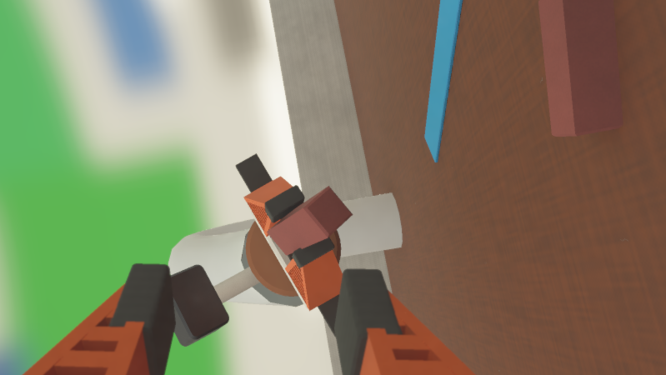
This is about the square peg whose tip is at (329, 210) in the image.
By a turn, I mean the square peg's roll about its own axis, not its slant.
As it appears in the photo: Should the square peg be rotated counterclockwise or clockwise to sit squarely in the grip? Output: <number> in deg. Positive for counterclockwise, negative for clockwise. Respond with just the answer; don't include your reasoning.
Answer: -12.7
